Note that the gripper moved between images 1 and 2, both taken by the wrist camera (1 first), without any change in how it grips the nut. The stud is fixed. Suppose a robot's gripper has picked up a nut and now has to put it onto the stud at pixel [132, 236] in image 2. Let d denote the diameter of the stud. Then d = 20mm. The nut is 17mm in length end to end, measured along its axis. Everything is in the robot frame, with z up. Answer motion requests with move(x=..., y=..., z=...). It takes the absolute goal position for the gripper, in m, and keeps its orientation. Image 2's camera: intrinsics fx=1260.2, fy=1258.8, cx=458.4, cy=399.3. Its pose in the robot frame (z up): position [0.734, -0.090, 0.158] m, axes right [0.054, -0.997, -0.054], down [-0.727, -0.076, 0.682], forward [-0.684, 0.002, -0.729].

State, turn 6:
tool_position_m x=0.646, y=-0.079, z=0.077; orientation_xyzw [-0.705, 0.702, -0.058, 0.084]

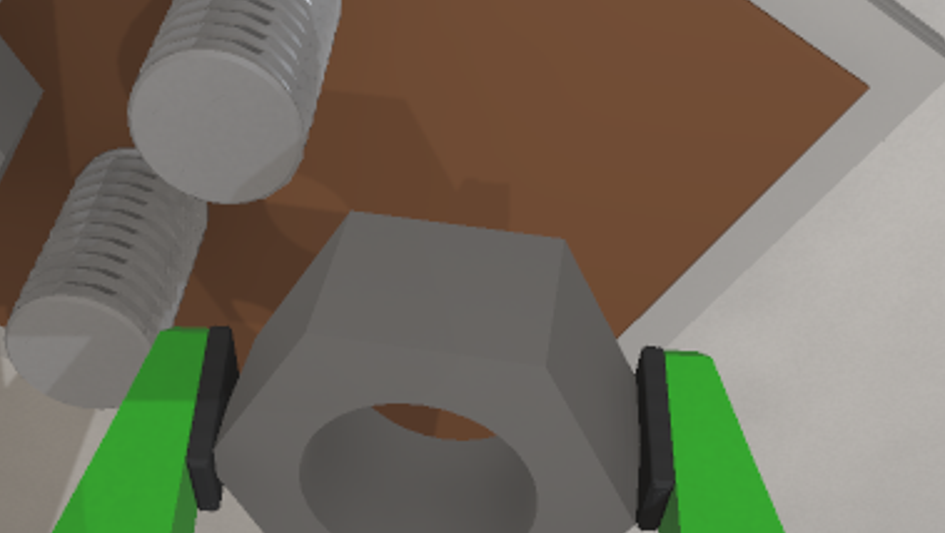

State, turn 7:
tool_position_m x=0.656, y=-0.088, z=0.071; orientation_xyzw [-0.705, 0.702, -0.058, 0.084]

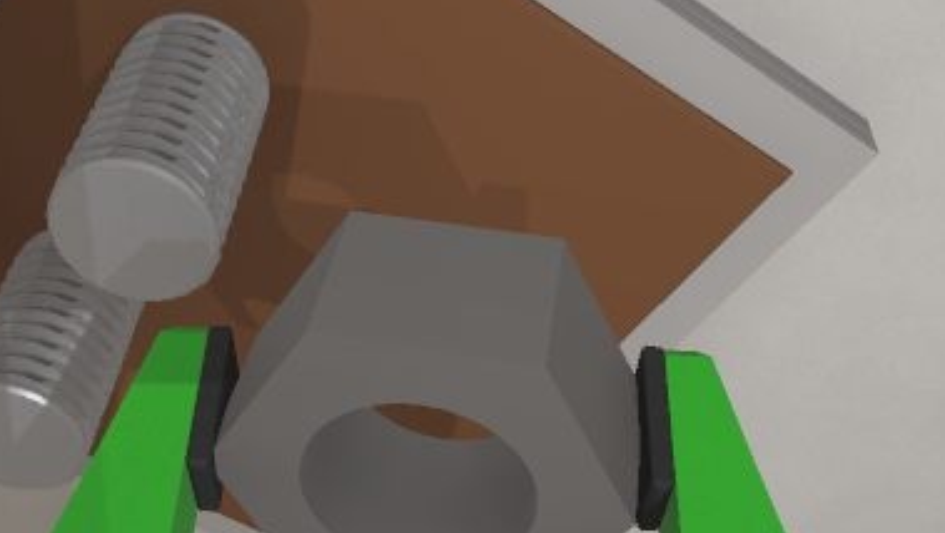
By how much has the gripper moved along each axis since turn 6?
x=0.010, y=-0.009, z=-0.006
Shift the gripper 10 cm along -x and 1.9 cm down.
move(x=0.556, y=-0.088, z=0.052)
